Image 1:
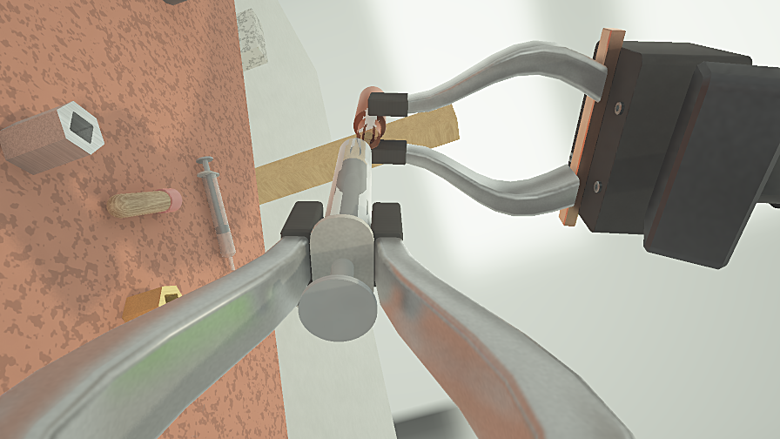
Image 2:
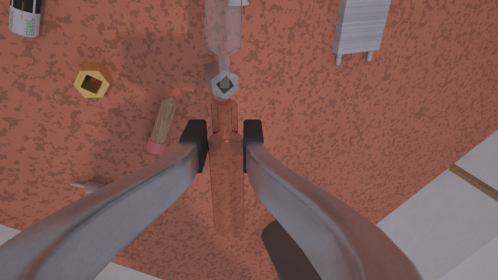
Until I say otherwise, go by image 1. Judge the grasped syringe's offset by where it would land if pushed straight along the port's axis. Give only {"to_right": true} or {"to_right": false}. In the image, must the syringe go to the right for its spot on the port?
{"to_right": true}
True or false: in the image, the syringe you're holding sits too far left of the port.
True
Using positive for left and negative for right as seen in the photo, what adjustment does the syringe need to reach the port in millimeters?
-5 mm
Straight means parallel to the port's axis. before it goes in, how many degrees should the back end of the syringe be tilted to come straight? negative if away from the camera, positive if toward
-2°
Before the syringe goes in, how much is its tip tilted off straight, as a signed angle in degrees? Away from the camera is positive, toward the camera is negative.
+2°
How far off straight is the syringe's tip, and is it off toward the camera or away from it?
2°, away from the camera
